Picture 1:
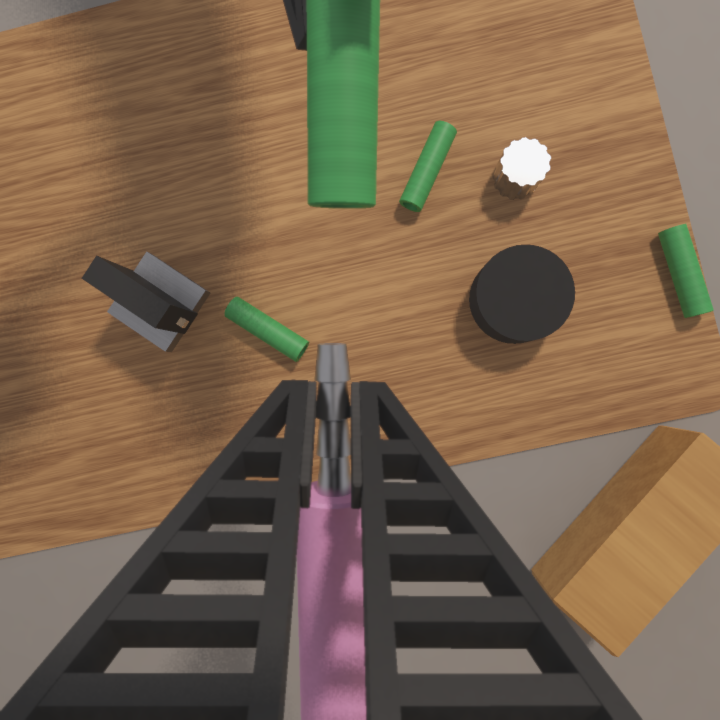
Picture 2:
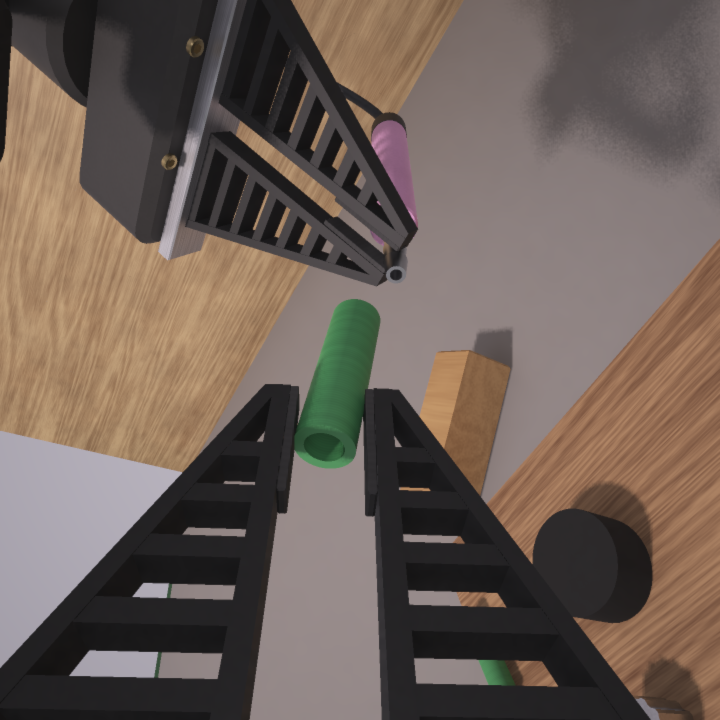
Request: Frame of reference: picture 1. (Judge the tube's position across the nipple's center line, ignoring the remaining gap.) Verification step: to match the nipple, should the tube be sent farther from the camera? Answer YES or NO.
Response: YES

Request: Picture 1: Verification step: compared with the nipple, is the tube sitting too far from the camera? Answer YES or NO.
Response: NO

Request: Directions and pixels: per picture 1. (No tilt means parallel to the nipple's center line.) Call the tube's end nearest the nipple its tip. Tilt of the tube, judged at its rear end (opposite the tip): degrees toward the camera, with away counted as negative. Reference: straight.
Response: 6°

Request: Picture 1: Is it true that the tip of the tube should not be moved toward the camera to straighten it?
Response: No

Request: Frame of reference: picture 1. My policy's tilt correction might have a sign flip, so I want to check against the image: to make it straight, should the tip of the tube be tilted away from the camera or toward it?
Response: The tip should be tilted toward the camera.

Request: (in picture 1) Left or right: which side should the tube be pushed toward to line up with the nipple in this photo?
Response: left

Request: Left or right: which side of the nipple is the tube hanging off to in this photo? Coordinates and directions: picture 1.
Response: right

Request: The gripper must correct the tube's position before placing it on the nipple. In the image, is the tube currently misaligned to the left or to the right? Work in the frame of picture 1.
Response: To the right
